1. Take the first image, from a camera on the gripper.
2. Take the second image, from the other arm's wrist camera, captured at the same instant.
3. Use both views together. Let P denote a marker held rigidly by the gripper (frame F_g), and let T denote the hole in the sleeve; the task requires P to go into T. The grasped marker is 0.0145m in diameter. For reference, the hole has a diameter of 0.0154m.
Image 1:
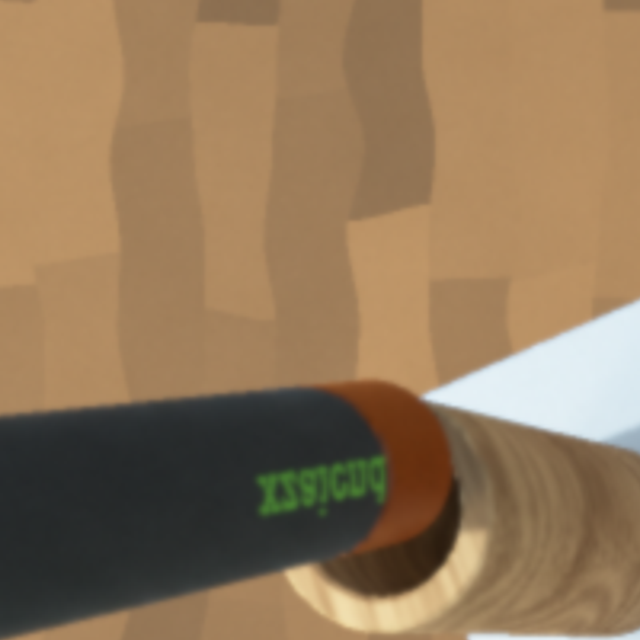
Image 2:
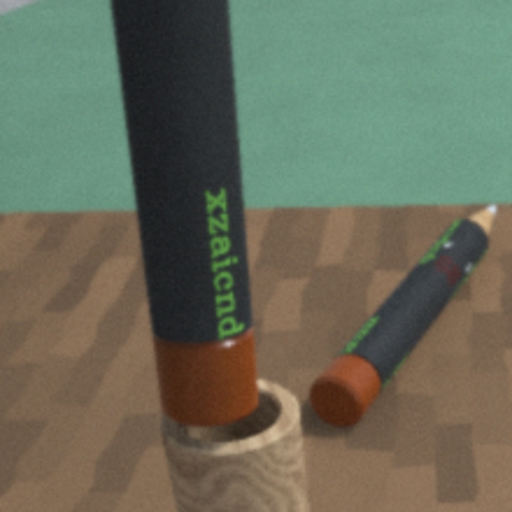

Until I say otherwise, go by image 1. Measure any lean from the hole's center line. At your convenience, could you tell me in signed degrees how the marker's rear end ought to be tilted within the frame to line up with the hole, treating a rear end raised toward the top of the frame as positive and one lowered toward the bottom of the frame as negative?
+9°

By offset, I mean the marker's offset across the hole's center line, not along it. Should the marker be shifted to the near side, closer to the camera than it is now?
No

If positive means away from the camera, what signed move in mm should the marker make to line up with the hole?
+1 mm

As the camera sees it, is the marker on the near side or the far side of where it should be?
the near side

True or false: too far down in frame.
False

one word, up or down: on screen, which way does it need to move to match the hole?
down
